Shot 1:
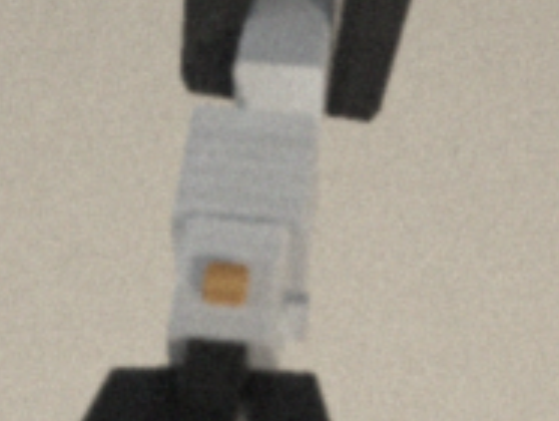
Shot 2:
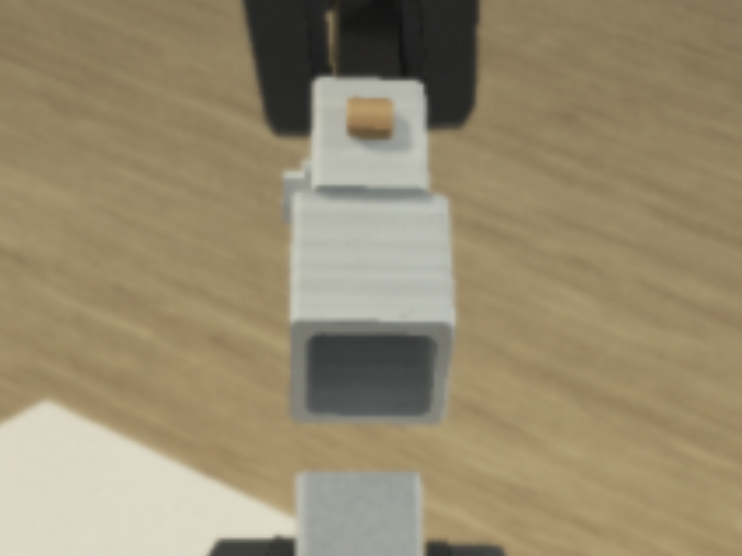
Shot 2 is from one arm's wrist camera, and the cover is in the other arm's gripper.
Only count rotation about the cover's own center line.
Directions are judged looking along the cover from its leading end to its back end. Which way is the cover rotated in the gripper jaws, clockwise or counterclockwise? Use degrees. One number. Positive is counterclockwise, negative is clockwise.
-2
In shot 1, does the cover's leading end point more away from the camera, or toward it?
Away
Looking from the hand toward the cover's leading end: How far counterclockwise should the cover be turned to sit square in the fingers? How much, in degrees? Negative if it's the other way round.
-2
